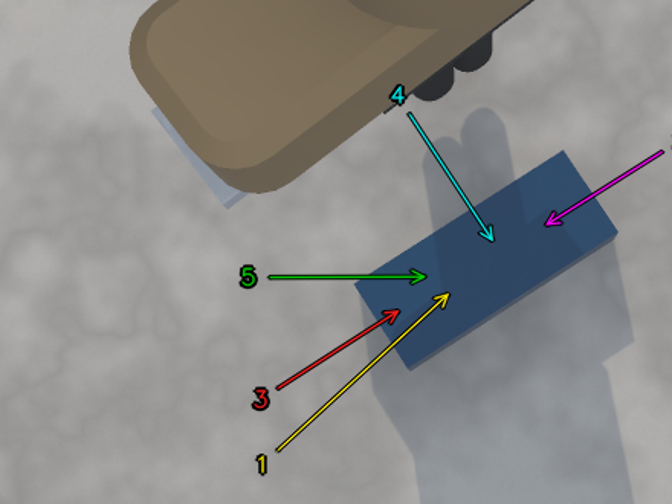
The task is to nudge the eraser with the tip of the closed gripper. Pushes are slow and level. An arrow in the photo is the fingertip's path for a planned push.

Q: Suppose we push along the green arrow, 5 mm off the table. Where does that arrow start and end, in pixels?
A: From (269, 277) to (424, 276)

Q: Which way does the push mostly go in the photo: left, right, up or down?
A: right

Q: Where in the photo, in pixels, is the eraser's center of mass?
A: (486, 261)

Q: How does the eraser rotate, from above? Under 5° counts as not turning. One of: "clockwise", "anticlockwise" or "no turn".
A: anticlockwise
